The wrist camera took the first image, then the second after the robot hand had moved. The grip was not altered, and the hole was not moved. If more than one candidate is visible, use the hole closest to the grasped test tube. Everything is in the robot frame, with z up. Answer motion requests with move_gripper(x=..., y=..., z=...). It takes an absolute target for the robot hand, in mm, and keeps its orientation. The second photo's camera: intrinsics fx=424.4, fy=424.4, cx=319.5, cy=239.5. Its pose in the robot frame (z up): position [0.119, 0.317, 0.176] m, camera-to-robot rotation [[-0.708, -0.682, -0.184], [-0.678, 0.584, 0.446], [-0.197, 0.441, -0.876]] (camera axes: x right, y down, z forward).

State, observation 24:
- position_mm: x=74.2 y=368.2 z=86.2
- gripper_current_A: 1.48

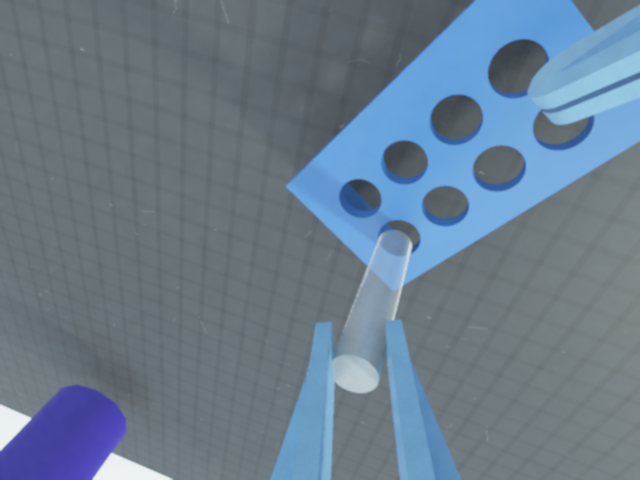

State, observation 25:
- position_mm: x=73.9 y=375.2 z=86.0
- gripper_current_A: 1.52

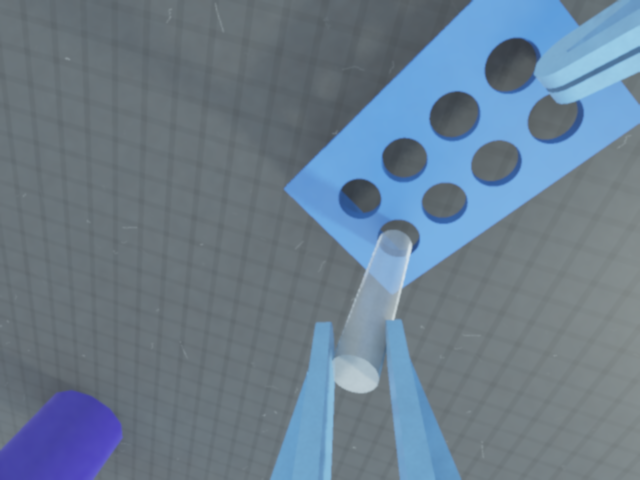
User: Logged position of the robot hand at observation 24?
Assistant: x=74.2 y=368.2 z=86.2
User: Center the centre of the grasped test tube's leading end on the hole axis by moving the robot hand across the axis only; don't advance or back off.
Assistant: move_gripper(x=73.7, y=373.7, z=86.0)
